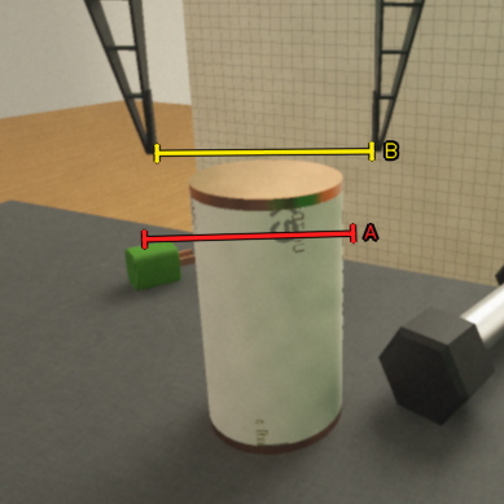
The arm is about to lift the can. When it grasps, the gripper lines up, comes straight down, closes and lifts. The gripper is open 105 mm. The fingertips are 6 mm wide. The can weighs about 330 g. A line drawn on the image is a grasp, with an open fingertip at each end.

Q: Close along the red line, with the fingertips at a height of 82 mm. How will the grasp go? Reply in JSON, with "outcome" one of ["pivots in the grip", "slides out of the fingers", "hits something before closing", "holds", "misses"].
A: {"outcome": "slides out of the fingers"}
